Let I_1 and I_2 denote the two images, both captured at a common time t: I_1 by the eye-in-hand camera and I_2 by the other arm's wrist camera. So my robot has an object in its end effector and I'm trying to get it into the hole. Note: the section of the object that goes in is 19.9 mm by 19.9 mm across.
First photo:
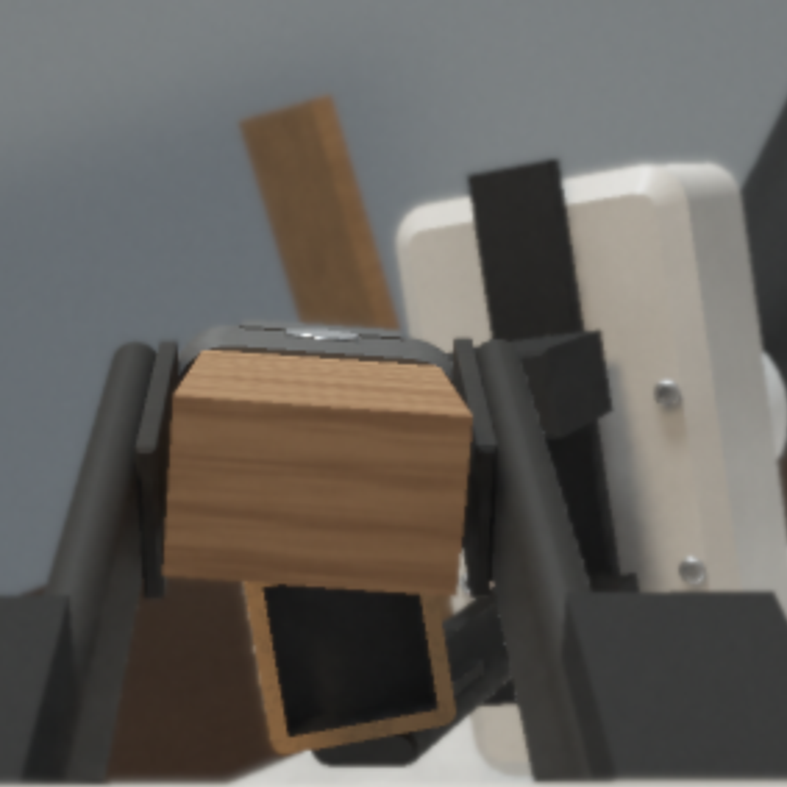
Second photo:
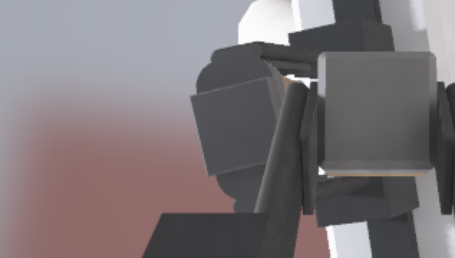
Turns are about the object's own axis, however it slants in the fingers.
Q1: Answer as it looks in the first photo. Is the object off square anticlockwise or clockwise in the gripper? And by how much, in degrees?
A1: 4.4° clockwise

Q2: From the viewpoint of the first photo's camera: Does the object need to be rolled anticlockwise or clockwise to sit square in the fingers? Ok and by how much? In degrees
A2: 4.4° anticlockwise

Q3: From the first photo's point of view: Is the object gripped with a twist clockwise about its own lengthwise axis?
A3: Yes
